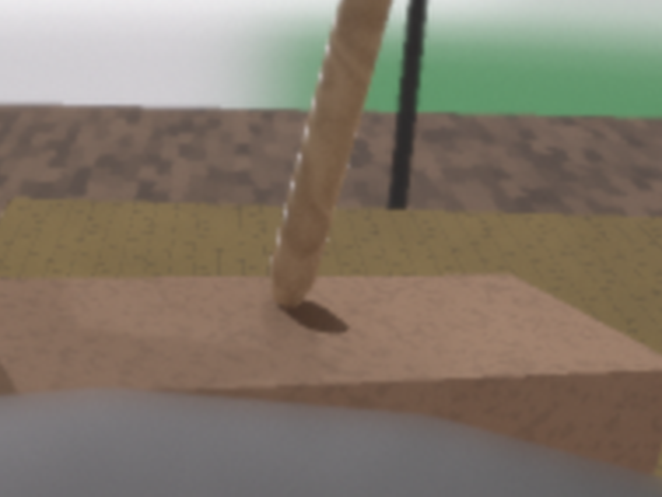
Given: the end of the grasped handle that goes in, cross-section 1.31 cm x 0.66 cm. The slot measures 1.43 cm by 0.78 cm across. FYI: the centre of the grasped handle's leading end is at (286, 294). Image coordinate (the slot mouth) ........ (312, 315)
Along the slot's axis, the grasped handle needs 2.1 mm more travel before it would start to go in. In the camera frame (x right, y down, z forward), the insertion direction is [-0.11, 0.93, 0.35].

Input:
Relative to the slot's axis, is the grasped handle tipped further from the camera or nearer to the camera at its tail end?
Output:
nearer

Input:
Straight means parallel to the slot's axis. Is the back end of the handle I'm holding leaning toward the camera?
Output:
Yes.

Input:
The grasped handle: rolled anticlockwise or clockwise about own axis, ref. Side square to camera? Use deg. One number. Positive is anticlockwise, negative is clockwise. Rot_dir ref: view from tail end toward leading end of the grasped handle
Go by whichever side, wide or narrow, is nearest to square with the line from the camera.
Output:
3

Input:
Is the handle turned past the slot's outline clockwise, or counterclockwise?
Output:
clockwise

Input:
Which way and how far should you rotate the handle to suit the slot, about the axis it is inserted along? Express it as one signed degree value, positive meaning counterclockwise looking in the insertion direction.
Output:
+29°

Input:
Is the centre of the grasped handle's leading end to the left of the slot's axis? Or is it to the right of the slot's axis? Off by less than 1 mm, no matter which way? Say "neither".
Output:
left

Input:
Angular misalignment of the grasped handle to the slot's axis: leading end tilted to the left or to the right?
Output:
left
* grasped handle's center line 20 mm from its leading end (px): (319, 170)
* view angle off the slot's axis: 71°
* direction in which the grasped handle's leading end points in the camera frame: [-0.16, 0.86, 0.48]
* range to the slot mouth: 17.6 cm
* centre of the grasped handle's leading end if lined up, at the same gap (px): (314, 302)
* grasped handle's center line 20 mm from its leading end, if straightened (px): (309, 163)
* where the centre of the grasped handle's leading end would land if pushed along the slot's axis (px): (284, 307)
